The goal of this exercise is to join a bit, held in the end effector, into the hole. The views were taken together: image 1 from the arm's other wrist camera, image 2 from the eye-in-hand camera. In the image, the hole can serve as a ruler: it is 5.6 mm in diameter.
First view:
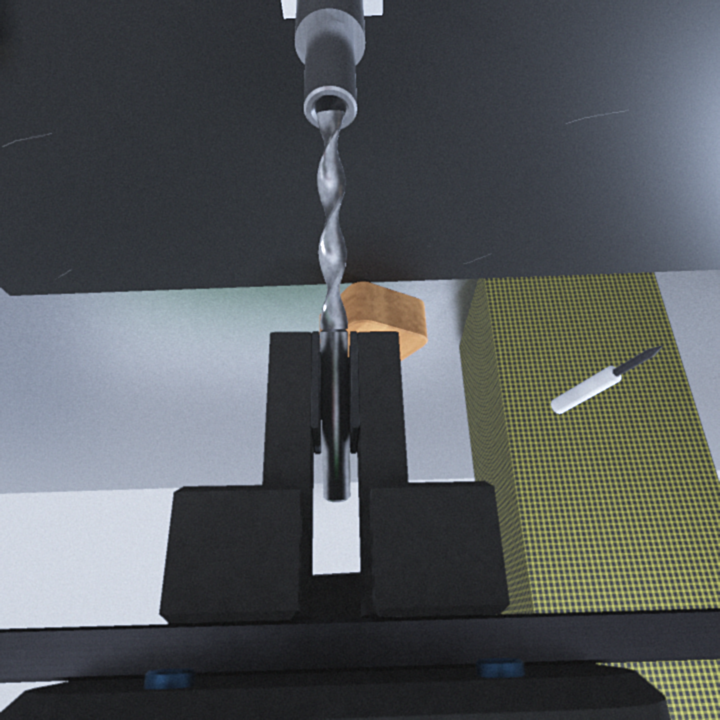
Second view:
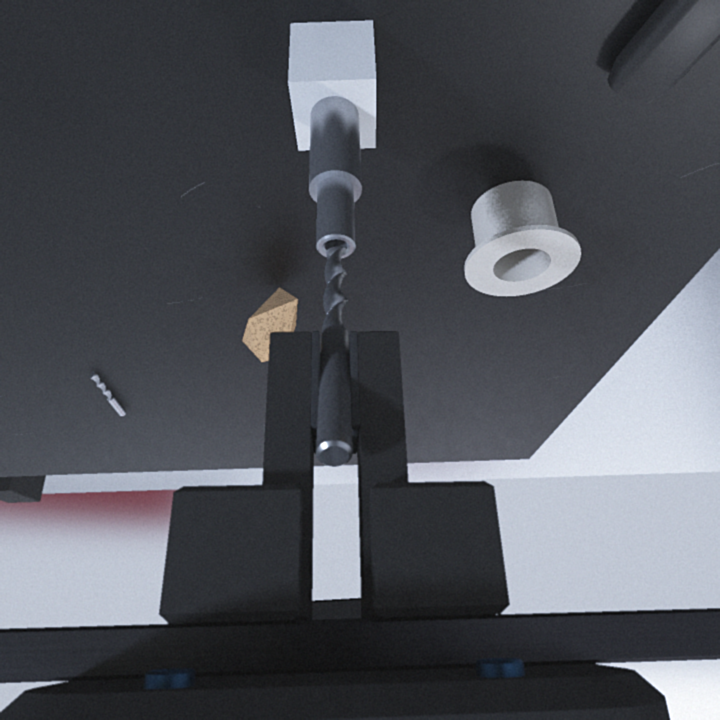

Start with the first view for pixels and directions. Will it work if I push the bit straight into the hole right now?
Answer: Not yet. Tilt the bit's rear end 29° towards the camera, pivoting on its leading end. Then guide it straight in.

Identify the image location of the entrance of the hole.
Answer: [330, 111]

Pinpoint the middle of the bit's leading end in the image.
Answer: [330, 113]

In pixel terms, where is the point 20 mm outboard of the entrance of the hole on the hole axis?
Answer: [330, 199]

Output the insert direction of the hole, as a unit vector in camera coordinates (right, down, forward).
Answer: [-0.03, -0.90, 0.44]

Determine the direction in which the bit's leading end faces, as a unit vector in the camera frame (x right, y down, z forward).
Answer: [-0.01, -1.00, -0.06]

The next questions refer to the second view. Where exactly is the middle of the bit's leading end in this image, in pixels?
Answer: [336, 251]

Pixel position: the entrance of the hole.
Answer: [336, 248]

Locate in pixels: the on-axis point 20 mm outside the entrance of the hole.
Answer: [336, 321]

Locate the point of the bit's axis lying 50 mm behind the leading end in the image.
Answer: [334, 377]

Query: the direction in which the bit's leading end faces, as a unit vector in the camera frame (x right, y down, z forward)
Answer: [-0.03, -0.57, 0.82]

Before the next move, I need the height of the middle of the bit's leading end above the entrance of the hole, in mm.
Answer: 0.7 mm

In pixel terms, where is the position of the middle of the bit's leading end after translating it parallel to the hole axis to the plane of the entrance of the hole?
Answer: [336, 248]

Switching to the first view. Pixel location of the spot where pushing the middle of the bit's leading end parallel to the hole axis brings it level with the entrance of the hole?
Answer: [330, 110]

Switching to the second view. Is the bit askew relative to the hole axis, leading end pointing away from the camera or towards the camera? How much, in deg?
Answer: Away, 29°

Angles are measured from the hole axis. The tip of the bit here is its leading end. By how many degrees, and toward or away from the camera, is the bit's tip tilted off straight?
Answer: 29 degrees, away from the camera.
